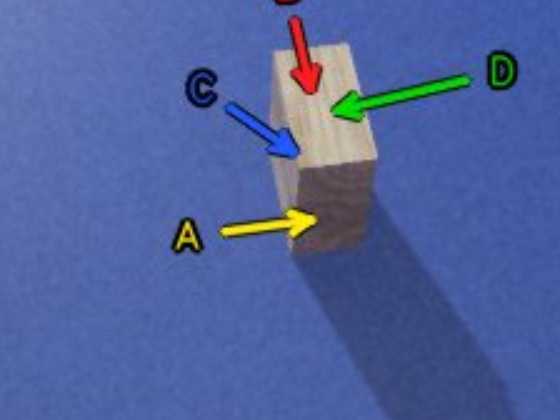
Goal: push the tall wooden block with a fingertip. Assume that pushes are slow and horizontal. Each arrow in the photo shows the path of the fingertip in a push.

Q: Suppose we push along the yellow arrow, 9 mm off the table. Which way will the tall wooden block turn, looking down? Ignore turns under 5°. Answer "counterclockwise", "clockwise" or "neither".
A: counterclockwise
